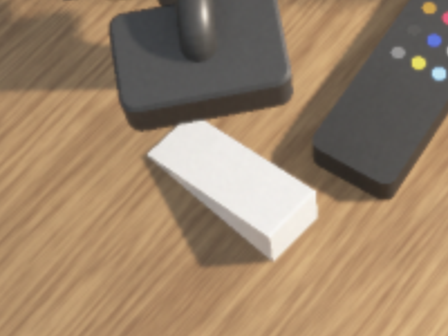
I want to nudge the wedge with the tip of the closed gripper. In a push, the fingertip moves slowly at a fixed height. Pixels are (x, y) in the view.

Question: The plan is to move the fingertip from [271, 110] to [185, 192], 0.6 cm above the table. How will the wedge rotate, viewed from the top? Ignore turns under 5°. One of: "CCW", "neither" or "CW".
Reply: CCW
